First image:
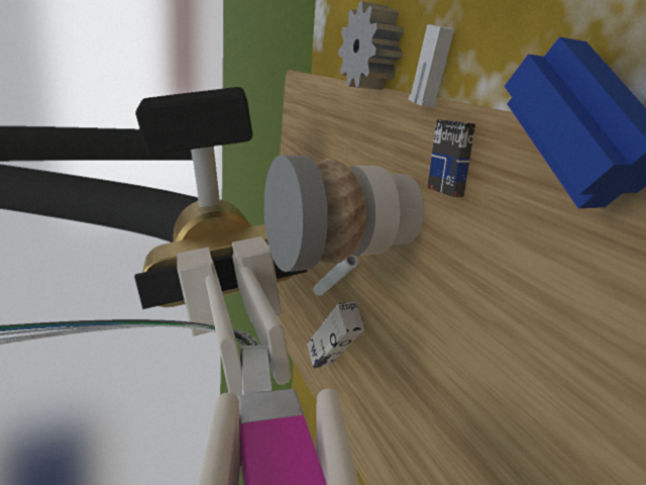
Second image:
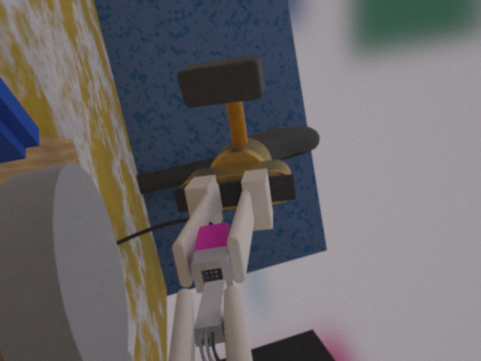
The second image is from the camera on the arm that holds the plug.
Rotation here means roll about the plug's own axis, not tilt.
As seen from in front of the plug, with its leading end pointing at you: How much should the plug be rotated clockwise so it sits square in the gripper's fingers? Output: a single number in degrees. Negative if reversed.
-11.8

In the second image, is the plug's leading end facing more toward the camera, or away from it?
away

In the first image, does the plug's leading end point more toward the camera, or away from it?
toward
